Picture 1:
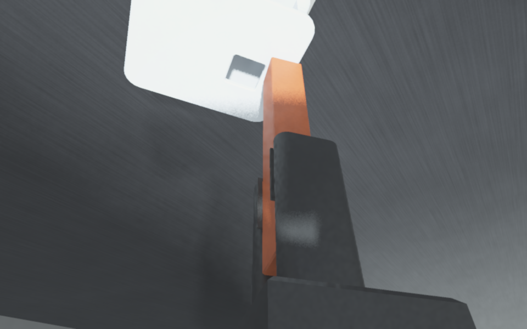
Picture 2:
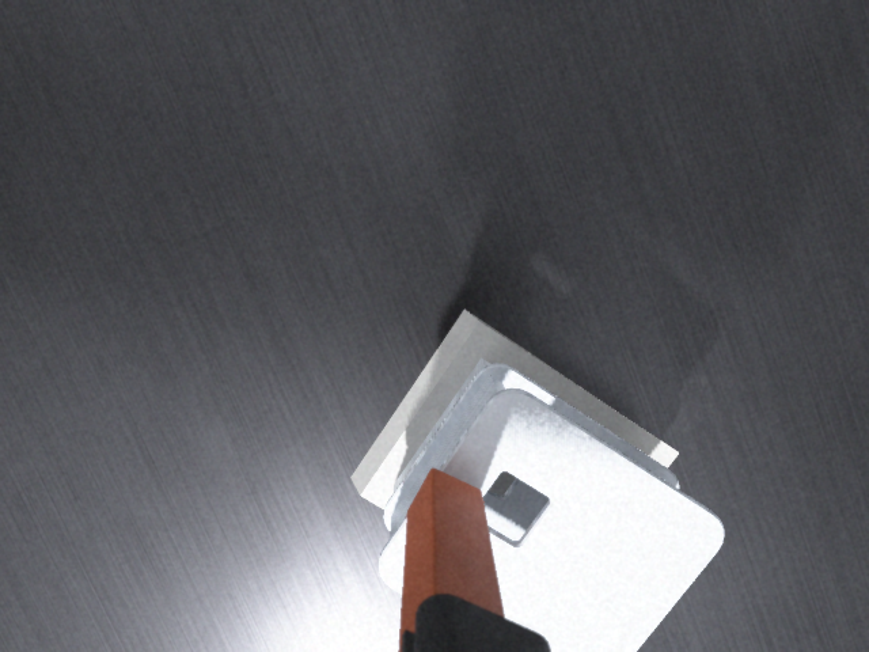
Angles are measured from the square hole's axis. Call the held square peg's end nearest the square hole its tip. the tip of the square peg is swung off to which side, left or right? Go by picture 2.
right
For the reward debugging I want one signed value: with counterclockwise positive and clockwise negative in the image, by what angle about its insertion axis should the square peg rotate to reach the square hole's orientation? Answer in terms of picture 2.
-6°
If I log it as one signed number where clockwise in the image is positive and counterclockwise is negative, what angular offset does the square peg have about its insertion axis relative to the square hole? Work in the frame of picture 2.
-6°
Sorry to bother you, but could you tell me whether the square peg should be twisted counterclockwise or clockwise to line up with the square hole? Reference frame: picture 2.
Clockwise
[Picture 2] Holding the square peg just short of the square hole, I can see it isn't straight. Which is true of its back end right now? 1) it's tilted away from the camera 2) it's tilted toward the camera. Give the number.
1
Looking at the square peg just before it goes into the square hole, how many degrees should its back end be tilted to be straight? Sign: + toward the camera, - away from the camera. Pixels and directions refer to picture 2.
+2°
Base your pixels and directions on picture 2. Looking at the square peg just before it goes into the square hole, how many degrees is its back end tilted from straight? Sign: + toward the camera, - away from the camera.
-2°
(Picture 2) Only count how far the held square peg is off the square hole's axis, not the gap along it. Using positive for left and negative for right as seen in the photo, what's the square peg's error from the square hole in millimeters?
+10.8 mm
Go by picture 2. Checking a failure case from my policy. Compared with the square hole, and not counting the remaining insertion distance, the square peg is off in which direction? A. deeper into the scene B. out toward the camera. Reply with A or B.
B
